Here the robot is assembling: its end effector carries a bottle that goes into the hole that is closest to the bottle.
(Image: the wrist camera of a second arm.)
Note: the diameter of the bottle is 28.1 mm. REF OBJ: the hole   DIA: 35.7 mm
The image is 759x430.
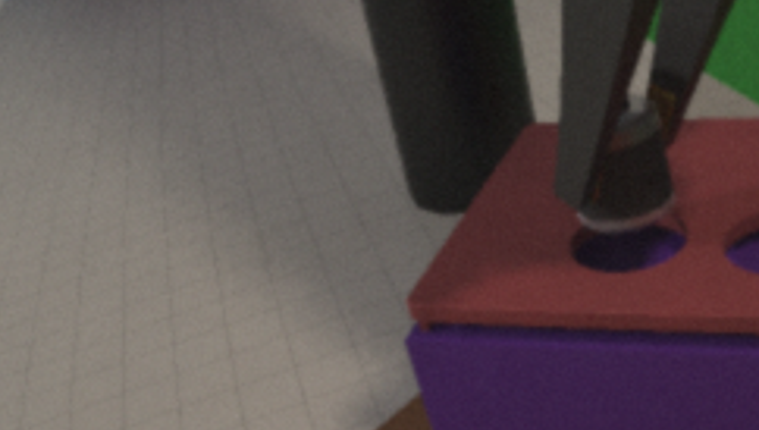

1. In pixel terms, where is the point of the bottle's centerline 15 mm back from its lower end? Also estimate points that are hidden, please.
[618, 166]
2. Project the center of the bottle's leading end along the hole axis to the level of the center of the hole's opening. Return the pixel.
[633, 241]
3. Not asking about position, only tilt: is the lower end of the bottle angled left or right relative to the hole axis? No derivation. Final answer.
right
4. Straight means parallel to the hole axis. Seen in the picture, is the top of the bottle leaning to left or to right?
left
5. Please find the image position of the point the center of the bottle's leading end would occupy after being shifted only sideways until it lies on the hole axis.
[623, 211]
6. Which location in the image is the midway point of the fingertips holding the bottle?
[615, 171]
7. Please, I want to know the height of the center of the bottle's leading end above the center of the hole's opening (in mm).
10
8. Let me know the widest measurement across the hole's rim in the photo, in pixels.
120
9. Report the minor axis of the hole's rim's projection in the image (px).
62
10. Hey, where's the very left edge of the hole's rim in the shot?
[568, 248]
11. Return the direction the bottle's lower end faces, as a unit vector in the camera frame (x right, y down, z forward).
[0.22, 0.86, 0.47]
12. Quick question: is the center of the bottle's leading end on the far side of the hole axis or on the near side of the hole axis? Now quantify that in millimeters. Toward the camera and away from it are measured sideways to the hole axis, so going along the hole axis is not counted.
1 mm to the near side
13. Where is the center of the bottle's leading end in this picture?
[628, 212]
